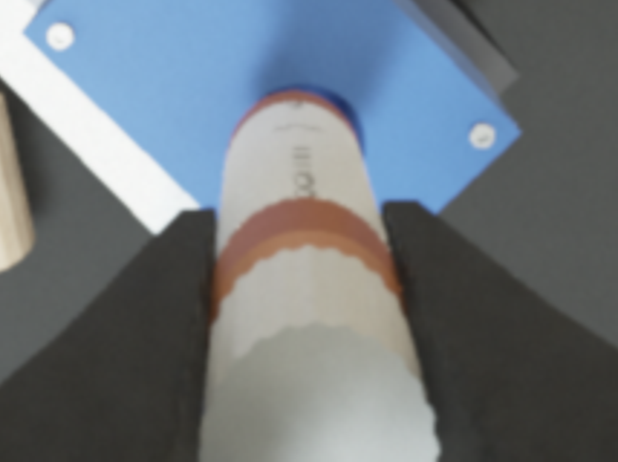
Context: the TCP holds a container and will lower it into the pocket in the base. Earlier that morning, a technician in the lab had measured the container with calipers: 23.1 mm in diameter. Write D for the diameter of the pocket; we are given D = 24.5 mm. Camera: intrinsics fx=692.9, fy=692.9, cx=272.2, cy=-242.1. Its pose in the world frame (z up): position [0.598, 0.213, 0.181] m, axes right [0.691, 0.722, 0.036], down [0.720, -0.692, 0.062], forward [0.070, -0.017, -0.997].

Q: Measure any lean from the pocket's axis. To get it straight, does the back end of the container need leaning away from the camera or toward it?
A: Away from the camera
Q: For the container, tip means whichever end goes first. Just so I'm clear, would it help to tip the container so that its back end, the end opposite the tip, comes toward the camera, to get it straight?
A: No
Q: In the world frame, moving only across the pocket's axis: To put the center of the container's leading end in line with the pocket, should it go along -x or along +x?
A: +x
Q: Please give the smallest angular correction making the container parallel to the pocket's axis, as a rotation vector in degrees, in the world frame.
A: [6, 8, 0]
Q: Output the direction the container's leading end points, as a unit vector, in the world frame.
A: [0.14, -0.10, -0.98]
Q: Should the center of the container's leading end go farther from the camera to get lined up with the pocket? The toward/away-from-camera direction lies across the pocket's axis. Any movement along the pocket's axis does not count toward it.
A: yes
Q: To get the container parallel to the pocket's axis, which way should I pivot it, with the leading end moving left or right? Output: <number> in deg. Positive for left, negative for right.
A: 0
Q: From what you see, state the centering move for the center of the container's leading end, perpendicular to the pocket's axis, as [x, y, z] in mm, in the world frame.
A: [3.9, -0.8, 0.0]
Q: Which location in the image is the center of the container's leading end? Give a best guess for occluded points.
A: x=292, y=155
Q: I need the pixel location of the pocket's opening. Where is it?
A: x=301, y=146
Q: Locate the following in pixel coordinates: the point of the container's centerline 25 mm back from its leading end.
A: x=299, y=237
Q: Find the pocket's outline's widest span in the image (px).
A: 130
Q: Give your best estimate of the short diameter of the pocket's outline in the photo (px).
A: 124
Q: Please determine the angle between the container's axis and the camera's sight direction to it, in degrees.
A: 24
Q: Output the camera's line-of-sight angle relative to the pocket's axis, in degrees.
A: 33
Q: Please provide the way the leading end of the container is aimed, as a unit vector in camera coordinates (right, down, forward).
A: [-0.01, 0.11, 0.99]
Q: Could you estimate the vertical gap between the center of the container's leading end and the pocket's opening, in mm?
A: 7.7
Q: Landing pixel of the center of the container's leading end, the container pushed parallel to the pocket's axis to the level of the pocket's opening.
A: x=289, y=129
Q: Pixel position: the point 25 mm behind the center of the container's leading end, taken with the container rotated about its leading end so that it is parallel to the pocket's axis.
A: x=304, y=268
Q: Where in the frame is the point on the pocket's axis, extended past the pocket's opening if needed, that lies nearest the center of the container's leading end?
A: x=304, y=173
